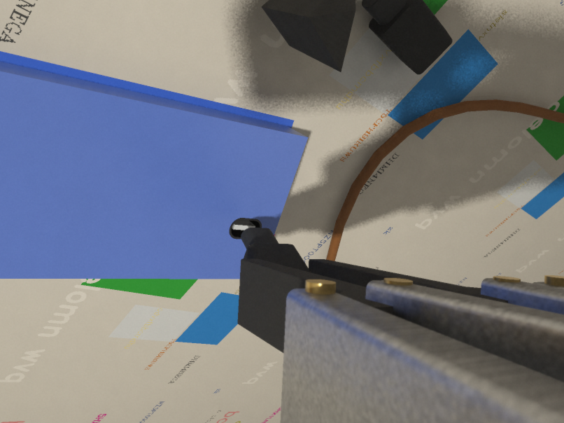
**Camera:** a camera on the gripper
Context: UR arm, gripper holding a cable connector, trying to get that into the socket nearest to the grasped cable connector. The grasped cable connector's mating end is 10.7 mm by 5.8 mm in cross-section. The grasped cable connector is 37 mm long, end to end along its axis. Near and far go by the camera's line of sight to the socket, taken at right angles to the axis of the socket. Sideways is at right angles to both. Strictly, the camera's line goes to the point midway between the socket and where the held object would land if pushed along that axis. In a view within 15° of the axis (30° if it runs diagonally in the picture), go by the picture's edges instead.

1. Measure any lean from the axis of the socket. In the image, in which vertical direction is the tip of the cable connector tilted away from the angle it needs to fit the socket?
Up

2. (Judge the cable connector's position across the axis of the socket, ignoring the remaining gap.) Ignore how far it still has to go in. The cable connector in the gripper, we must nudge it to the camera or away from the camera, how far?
Away from the camera, 3.8 mm.

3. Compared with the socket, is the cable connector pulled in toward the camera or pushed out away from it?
Pulled in

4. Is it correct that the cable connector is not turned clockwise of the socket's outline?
Yes

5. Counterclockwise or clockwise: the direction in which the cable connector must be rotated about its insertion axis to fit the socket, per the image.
clockwise

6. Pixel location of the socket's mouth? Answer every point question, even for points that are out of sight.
(245, 228)

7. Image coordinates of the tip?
(256, 234)

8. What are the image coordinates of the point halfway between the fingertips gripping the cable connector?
(283, 290)

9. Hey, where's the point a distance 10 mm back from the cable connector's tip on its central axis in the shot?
(267, 254)

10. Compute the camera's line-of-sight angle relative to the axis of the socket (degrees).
41 degrees

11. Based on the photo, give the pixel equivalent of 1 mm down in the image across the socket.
2.9

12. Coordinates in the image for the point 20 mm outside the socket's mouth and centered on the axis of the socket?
(276, 258)

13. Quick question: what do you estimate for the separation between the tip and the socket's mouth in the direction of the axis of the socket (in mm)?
10.0 mm

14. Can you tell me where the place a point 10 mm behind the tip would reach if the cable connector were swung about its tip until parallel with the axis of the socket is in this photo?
(272, 249)

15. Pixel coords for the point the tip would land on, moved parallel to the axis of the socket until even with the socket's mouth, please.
(241, 220)

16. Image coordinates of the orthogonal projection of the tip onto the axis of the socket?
(260, 242)
